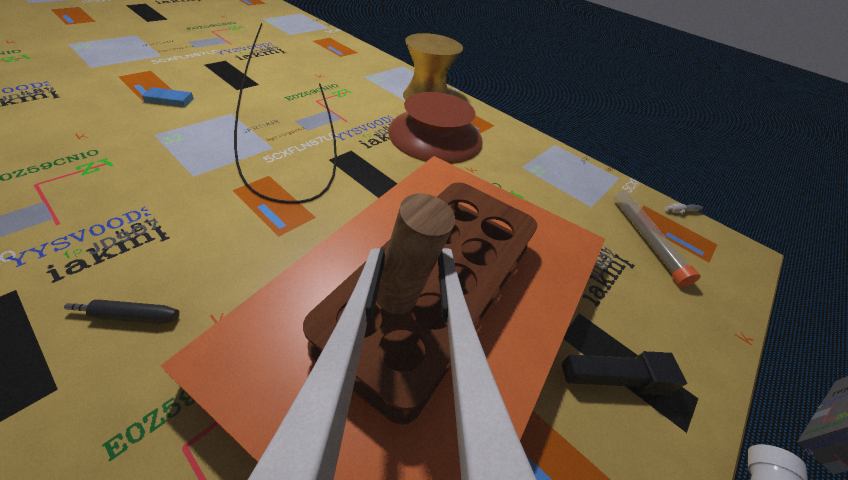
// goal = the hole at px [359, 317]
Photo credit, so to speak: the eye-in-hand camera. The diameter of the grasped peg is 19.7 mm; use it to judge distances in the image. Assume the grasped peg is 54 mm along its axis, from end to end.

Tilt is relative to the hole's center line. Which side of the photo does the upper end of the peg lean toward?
The right.
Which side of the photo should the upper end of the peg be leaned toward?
The left.
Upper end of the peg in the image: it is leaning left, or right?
right
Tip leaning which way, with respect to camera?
Away from the camera.
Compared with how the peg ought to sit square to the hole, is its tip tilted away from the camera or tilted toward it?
Away from the camera
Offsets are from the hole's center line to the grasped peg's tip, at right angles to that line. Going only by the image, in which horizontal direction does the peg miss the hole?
Rightward
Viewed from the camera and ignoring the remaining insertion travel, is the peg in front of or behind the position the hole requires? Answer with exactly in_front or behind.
behind
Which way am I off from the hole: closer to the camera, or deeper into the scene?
Deeper into the scene.
